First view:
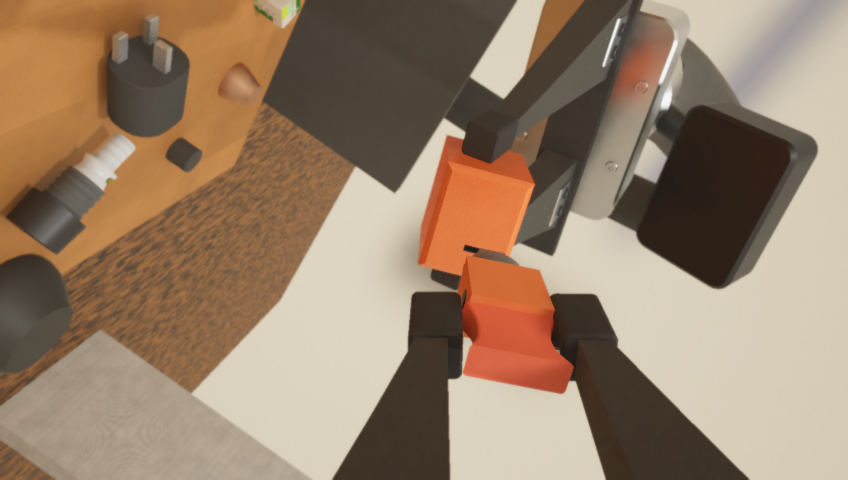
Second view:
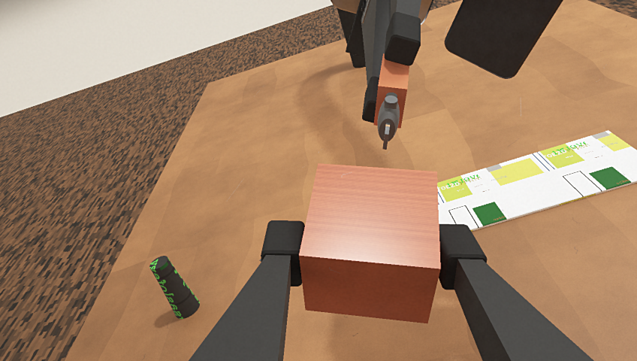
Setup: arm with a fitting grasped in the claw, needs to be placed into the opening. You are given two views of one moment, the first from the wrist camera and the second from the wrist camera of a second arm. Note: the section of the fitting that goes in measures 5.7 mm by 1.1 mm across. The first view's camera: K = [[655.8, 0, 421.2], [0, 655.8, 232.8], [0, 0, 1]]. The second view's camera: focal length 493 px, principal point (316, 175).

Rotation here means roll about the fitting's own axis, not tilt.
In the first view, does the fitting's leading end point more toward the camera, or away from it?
Away
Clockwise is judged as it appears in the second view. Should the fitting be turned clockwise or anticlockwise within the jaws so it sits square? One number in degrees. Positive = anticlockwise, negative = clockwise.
-12
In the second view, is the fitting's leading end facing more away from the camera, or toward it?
Toward
